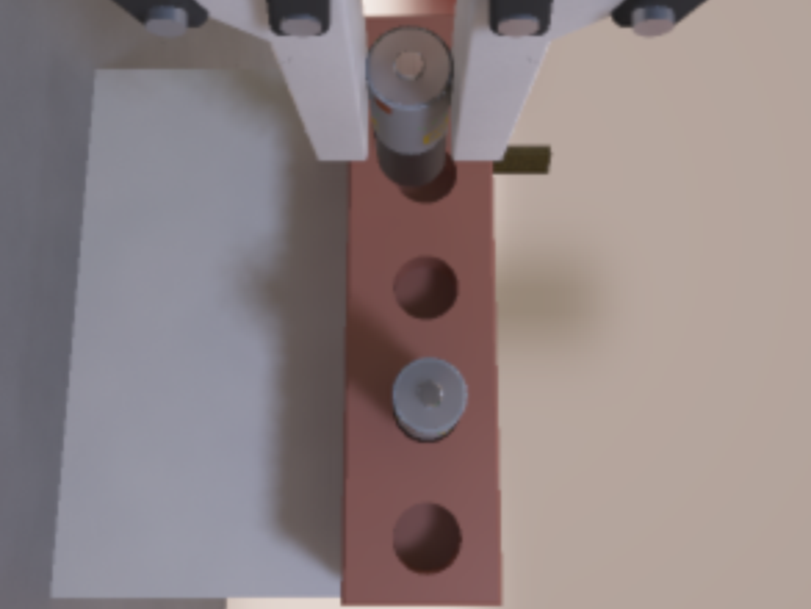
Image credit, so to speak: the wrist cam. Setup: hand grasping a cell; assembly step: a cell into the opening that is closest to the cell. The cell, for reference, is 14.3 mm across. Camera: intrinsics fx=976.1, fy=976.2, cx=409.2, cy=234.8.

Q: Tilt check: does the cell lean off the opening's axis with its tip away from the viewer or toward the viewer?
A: away
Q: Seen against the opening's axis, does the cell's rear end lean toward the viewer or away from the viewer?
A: toward
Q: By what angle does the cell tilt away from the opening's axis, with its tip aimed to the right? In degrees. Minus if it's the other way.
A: 0
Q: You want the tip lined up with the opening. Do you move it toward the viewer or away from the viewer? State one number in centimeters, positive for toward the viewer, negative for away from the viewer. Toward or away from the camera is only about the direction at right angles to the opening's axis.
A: -0.61
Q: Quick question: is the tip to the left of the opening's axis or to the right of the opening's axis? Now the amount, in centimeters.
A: 0.33 cm left
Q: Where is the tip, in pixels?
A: (411,154)
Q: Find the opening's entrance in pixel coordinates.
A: (425,173)
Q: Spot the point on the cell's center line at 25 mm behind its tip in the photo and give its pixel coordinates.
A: (410,116)
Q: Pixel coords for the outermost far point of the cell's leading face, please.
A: (412,122)
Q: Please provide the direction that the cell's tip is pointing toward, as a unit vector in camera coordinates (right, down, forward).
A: [0.01, 0.20, 0.98]
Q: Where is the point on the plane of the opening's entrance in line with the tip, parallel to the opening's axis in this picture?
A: (411,196)
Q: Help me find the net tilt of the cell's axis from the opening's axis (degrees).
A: 3
